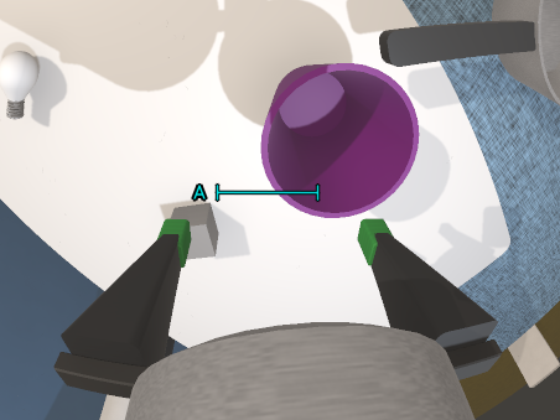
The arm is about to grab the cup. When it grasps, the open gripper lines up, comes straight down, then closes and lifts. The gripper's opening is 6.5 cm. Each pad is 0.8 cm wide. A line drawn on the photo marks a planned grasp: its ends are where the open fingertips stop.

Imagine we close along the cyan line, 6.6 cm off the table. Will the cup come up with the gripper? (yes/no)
no
